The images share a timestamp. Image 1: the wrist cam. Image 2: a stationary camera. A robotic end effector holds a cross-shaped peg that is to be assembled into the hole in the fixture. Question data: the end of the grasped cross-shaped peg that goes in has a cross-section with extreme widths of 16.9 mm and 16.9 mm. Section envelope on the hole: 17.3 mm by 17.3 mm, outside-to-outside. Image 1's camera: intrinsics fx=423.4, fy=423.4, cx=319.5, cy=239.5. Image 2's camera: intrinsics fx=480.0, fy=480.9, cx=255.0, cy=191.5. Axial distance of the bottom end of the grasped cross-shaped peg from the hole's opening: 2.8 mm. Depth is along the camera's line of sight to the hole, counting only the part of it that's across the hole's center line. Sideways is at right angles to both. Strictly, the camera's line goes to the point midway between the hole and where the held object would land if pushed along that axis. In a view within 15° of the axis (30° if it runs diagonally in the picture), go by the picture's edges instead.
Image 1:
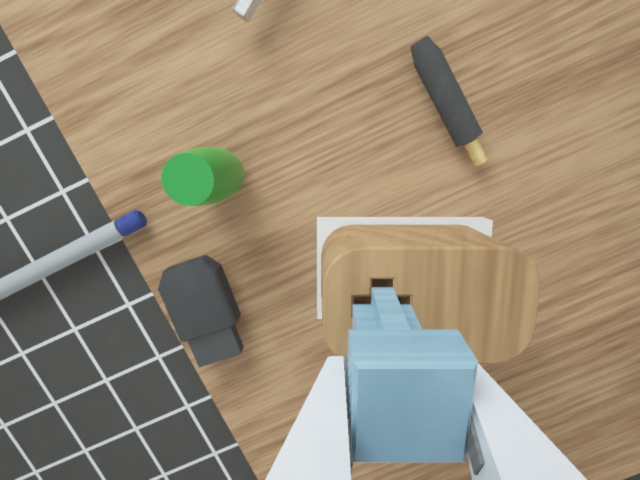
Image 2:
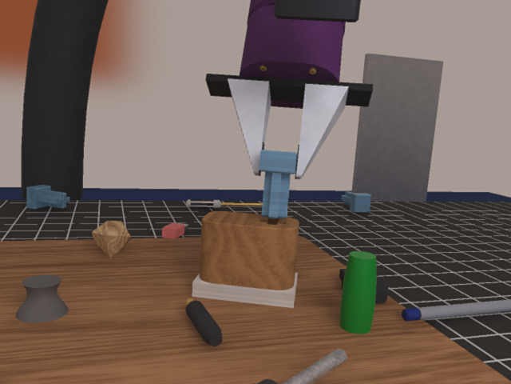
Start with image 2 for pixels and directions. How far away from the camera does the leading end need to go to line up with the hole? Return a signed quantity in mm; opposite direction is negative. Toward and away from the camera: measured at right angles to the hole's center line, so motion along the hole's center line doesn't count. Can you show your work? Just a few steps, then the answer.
Image 2: leading end at (274, 217), hole at (272, 221)
Image 1: leading end at (380, 312), hole at (381, 307)
Let g be the gap along the axis, d the offset away from image 2's camera, and s the offset to the right in image 2
s ≈ 0.8 mm
In image 2 it looks 2.8 mm out along the axis: 0.97 g + 0.23 d = 2.8
In image 1 it looks 1.2 mm out along the axis: 0.38 g + 0.88 d - 0.3 s = 1.2
Solving: g = 2.8 mm, d = 0.4 mm
Answer: -0.4

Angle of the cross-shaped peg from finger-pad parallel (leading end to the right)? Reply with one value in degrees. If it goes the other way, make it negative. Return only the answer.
0

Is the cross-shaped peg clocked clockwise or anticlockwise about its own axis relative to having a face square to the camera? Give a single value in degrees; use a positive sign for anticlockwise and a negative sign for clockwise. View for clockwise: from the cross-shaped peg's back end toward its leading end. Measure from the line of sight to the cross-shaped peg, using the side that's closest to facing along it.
-4

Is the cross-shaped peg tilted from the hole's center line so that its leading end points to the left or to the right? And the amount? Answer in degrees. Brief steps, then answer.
Leading end at (274, 217)
30 mm back along its center line: (277, 173)
If it were straight, that would be at (277, 174)
The difference has a component of 0.7 px to the right
At about 1.47 px/mm, that's 0.7 / 1.47 = 0.5 mm
Its back end leans asin(0.5 / 30) = 1° that way, so its leading end points to the left
Answer: Left, 1 degree

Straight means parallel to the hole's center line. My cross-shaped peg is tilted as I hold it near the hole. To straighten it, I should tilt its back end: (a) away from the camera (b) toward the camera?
b

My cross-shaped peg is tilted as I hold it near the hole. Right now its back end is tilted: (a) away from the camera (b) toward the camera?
a
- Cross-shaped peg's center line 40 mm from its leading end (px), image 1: (407, 399)
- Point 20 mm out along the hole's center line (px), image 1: (393, 334)
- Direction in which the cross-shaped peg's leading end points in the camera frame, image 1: [0.00, -0.29, 0.96]
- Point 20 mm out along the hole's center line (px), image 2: (274, 192)
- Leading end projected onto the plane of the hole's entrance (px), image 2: (273, 221)
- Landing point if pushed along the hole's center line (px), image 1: (379, 308)
